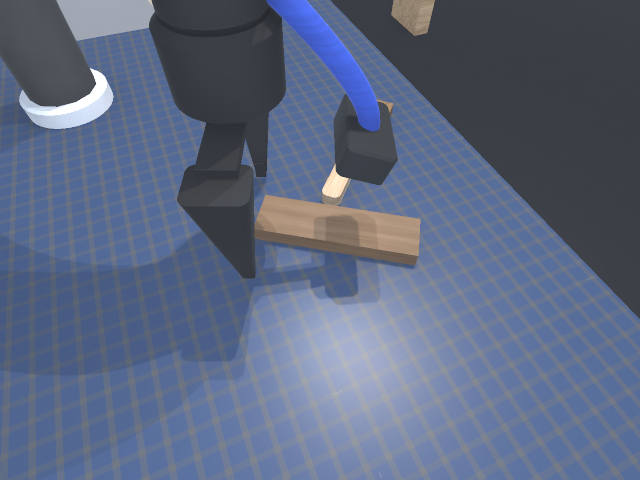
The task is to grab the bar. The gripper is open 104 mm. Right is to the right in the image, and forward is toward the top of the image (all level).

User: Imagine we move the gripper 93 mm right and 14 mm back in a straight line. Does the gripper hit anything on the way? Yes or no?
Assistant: Yes
